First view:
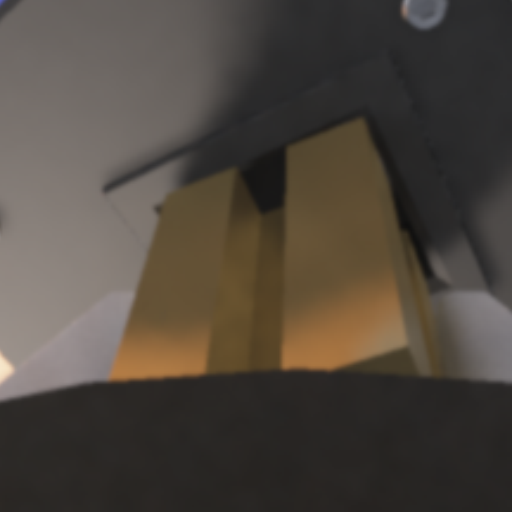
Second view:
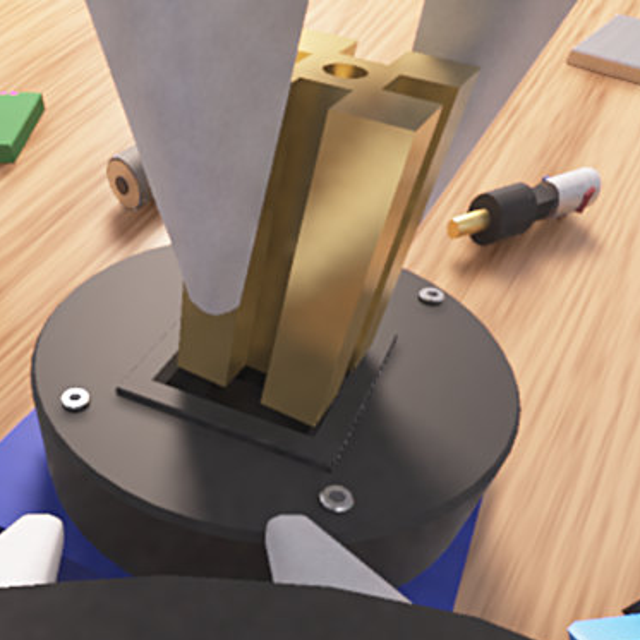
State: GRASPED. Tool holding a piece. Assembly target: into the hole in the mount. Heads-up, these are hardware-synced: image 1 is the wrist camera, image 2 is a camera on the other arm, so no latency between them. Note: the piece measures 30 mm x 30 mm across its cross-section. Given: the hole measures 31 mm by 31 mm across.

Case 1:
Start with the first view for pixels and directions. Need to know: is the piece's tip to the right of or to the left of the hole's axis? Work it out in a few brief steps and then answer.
Leading end at x=302, y=242, hole at x=309, y=248
Gap along the axis ≈ 2.1 mm
Pushed straight in, it lands at x=301, y=234
Its miss has a component of 6.7 px to the left
Scale that way ≈ 6.51 px/mm
Offset = 6.7 / 6.51 = 1.0 mm
Answer: Left

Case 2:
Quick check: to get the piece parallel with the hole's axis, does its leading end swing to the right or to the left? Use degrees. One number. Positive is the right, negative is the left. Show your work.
Leading end at x=302, y=242
20 mm back along its center line: x=303, y=324
If it were straight, that would be at x=306, y=329
The difference has a component of 2.6 px to the left
At about 7.8 px/mm, that's 2.6 / 7.8 = 0.3 mm
Its tail end leans asin(0.3 / 20) = 1° that way, so its leading end points to the right
Answer: -1

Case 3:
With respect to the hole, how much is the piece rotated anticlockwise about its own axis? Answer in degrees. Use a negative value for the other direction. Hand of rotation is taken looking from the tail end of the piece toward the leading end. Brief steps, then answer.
Across its leading end, its midline runs from x=212, y=274 to x=397, y=208
Matched to the hole, that would run from x=215, y=279 to x=394, y=202
So it's rolled about 4° clockwise
Answer: -4

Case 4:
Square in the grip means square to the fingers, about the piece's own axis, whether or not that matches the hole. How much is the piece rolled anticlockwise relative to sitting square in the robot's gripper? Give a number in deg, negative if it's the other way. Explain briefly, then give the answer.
Across its leading end, its midline runs from x=212, y=274 to x=397, y=208
Square in the fingers, that would run from x=202, y=242 to x=402, y=242
So it's rolled about 22° anticlockwise
Answer: 22

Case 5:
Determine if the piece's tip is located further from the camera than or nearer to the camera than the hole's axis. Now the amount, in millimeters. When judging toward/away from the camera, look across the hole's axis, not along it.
2.6 mm nearer

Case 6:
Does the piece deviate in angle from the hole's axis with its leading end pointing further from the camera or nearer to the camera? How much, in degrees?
3 deg further

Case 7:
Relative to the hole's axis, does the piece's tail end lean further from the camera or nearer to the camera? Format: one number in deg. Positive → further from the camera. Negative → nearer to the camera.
-3
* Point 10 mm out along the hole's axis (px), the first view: x=311, y=287
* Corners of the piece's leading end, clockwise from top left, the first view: x=166, y=193, x=363, y=117, x=427, y=286, x=252, y=344
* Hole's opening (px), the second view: x=263, y=359
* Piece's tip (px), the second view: x=277, y=354
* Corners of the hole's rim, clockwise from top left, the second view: x=227, y=303, x=357, y=341, x=308, y=428, x=163, y=378
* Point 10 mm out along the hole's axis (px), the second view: x=270, y=317
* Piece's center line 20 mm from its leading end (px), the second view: x=299, y=262
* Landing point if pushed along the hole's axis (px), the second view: x=275, y=363

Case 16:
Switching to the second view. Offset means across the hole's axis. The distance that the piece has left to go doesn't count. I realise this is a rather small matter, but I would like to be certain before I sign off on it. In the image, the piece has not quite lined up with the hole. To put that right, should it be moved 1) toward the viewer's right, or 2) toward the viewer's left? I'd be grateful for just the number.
2
